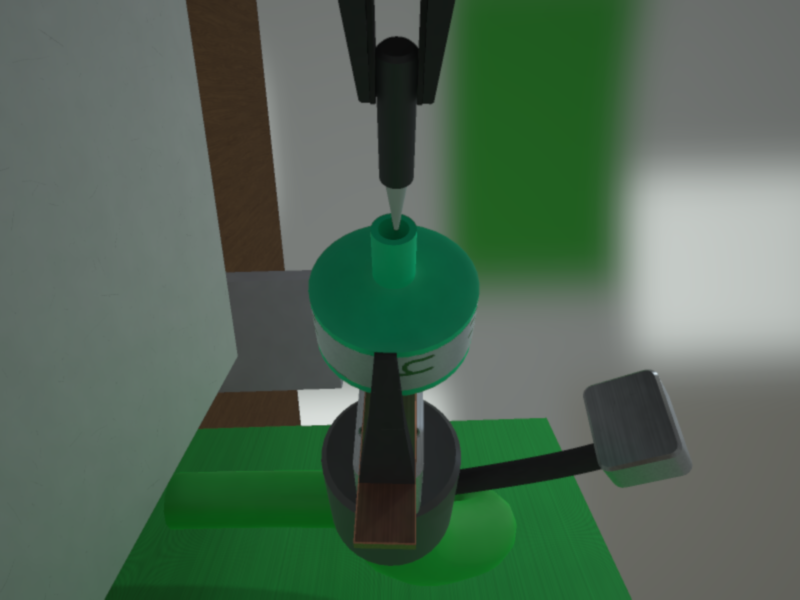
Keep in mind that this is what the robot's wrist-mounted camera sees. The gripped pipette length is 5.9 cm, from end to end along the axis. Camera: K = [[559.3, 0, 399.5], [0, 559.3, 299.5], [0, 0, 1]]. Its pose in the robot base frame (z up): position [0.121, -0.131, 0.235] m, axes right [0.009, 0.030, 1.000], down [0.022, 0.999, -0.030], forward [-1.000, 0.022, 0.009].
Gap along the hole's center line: 8.9 mm
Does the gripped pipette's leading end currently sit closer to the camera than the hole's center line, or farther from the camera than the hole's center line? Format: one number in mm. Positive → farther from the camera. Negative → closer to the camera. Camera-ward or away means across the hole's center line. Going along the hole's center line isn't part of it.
-9.1
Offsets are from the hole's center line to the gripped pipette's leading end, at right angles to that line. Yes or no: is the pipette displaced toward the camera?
Yes
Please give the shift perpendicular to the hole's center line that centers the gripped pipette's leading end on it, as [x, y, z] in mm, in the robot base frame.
[-5.9, -7.0, -0.6]
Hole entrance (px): (393, 228)
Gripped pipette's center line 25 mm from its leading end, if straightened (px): (396, 159)
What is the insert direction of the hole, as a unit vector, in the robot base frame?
[-0.76, 0.65, -0.02]
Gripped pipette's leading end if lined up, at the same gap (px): (393, 207)
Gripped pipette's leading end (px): (396, 228)
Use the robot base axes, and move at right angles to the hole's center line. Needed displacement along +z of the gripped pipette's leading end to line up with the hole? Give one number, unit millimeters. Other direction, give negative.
-0.6
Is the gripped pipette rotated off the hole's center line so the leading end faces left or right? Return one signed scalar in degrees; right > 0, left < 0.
0
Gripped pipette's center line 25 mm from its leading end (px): (396, 166)
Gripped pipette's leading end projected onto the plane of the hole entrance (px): (396, 248)
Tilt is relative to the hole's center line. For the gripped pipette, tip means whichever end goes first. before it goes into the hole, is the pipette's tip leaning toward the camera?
no
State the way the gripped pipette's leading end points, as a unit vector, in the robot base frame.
[-0.83, 0.56, -0.02]
